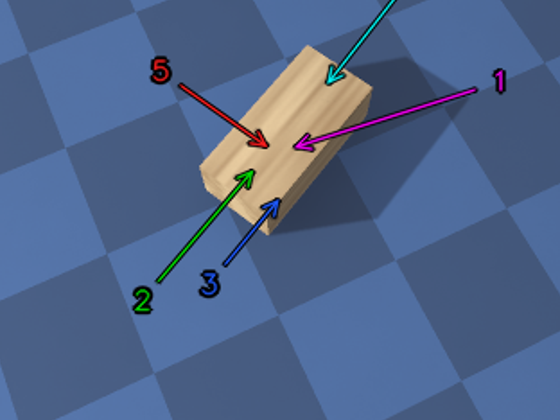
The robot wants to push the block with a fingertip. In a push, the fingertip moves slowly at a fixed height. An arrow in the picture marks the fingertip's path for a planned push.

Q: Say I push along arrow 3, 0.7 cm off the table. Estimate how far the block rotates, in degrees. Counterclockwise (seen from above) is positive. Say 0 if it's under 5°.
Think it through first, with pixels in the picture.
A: The push goes from [225, 264] to [277, 201].
In the picture, it goes mostly up.
The center of mass is at [287, 139].
The push's line passes right of the center of mass.
Pushing up, right of the center of mass, turns it counterclockwise.
Answer: 14
